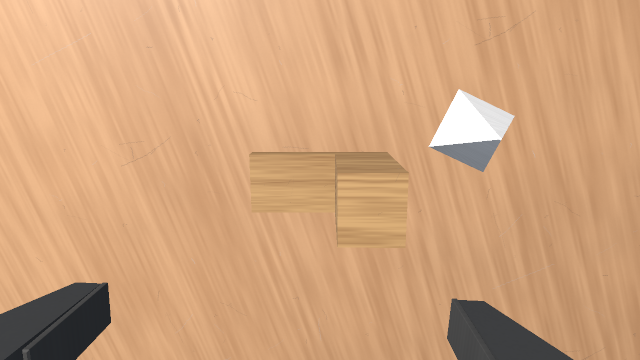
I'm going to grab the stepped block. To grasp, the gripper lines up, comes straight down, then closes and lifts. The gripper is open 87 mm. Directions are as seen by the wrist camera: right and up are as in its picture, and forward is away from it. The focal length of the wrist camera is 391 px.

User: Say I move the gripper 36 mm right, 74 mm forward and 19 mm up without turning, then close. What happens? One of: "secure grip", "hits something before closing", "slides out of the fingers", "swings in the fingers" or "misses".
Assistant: misses

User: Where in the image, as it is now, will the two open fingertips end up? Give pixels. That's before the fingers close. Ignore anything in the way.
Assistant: (279, 208) and (474, 216)

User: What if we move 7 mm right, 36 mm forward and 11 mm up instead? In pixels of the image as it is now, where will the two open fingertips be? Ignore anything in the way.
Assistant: (184, 238) and (433, 249)

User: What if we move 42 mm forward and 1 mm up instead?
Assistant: (172, 263) and (410, 274)

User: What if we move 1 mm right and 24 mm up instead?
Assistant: (114, 208) and (452, 223)

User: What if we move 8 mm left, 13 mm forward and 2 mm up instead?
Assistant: (107, 280) and (407, 294)

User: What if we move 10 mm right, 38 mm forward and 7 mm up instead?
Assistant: (195, 249) and (442, 260)
